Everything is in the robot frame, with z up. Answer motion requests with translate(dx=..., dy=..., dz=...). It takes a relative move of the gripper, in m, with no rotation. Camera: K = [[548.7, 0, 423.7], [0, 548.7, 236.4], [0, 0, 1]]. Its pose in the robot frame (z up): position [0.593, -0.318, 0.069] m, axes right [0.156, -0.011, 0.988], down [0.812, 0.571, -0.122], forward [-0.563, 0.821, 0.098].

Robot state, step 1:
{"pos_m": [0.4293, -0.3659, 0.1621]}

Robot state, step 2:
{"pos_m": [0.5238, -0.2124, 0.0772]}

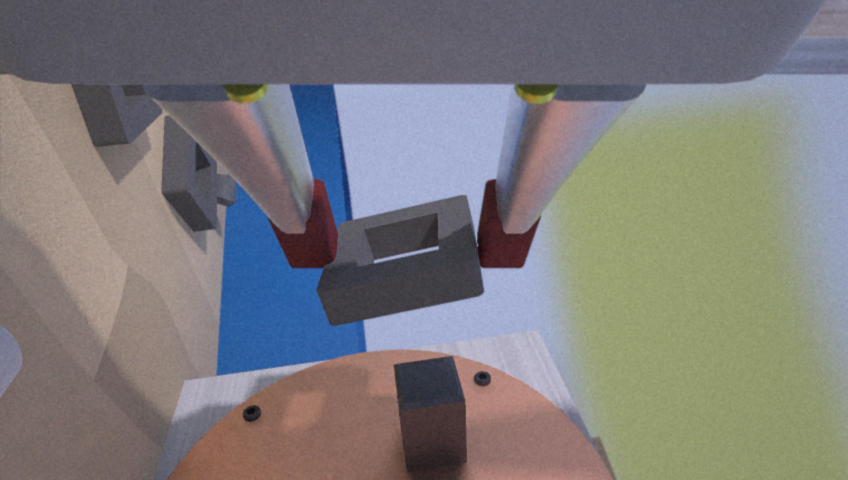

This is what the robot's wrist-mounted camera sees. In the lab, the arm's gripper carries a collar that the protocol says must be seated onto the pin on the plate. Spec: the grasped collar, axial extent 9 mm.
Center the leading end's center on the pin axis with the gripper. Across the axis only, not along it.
translate(dx=0.0013, dy=-0.0006, dz=0.0025)
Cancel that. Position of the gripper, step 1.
[0.4293, -0.3659, 0.1621]
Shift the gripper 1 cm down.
translate(dx=0.0000, dy=0.0000, dz=-0.0100)
